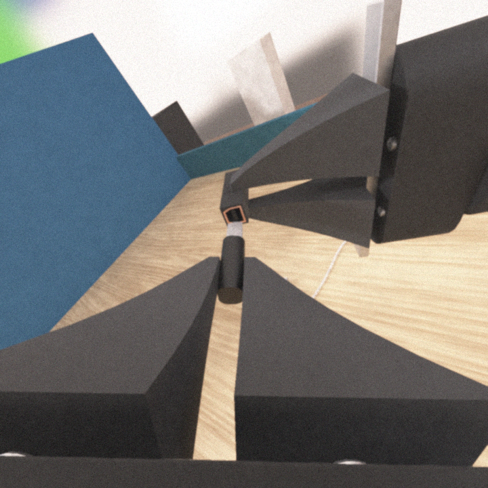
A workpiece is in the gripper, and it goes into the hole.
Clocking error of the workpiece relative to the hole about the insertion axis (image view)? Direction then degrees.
CW 15.2 deg

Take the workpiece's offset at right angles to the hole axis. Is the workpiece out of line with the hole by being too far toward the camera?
No

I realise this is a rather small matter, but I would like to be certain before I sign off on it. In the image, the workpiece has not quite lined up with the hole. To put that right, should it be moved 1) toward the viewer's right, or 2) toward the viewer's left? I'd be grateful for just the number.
2

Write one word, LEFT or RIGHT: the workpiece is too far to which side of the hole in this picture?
RIGHT

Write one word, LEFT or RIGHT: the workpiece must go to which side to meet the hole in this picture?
LEFT
